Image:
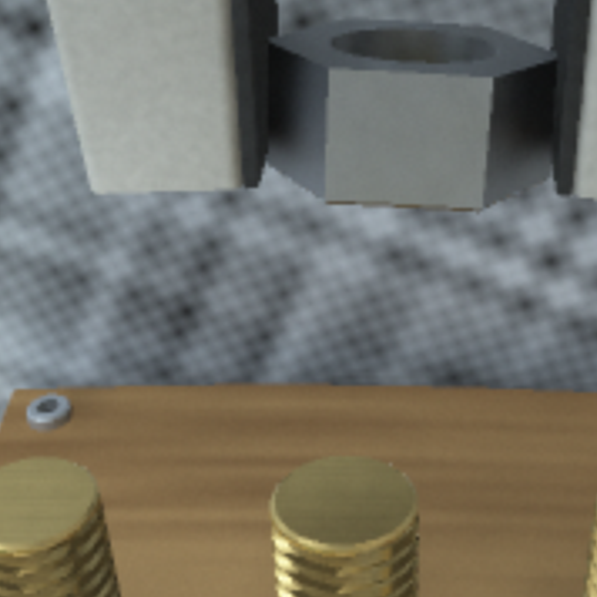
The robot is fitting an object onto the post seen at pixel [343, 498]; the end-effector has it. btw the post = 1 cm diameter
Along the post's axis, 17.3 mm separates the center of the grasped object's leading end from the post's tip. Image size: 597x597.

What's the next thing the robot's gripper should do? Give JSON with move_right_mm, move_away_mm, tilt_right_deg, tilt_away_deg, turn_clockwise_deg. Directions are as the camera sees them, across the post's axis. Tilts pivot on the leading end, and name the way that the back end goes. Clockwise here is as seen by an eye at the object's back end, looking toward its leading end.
{"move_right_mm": -4.3, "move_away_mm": -12.8, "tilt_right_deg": -3, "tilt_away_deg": -9, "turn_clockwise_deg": 0}
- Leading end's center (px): (406, 170)
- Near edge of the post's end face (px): (343, 547)
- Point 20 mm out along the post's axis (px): (335, 228)
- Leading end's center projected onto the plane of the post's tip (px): (405, 383)
